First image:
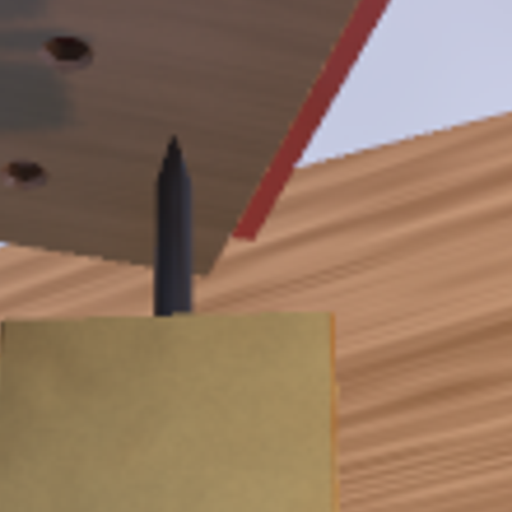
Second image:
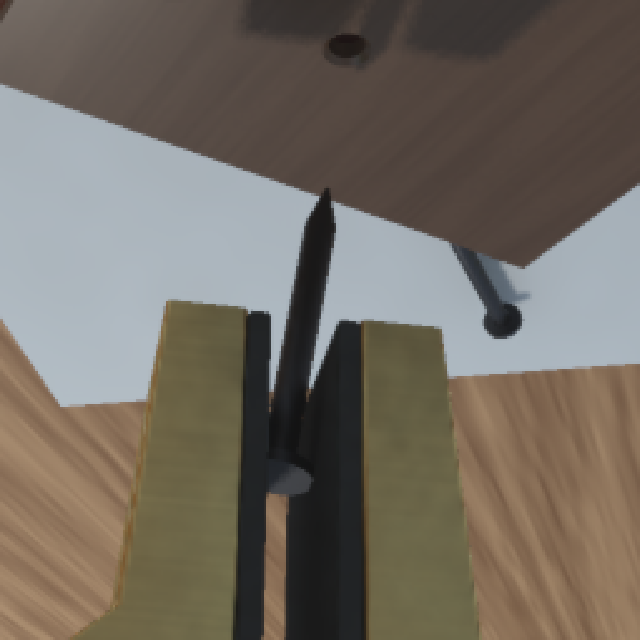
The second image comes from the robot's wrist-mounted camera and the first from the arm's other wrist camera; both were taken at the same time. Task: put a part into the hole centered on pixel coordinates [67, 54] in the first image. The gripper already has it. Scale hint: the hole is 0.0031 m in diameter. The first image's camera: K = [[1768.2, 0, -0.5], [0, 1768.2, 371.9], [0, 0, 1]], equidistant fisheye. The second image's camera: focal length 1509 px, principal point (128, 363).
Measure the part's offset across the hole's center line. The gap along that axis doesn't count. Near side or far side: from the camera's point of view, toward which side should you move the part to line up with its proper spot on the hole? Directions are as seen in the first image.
Far side
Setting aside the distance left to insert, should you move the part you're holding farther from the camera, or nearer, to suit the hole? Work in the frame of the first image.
Farther
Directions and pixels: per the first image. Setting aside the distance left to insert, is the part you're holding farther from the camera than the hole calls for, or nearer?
Nearer
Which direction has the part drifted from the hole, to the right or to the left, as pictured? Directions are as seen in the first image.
It has drifted to the right.
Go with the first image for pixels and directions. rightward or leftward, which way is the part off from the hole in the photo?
rightward
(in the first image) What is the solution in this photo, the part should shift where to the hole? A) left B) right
A
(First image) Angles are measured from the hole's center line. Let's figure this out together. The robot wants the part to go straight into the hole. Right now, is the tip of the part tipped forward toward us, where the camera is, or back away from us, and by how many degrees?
Forward toward us, 8 degrees.
